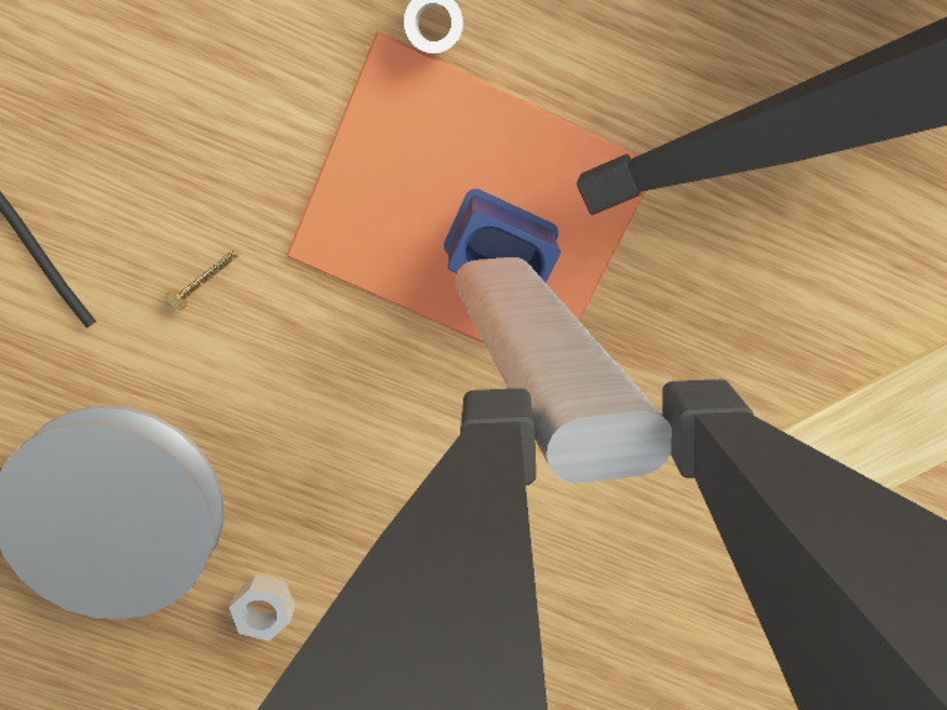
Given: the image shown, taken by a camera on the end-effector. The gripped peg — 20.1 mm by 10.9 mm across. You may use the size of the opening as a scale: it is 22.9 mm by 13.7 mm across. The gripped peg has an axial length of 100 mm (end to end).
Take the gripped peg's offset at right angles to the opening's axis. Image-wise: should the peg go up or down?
Down
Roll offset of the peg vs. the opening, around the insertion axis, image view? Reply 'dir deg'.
ccw 27.7
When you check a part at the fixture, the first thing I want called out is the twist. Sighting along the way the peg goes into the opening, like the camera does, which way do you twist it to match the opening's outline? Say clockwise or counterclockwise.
clockwise
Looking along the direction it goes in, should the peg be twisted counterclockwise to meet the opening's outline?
No.
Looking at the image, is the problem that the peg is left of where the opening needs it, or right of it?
It's left of it.
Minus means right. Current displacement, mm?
3.6 mm
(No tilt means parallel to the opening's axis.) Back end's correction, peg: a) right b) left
b
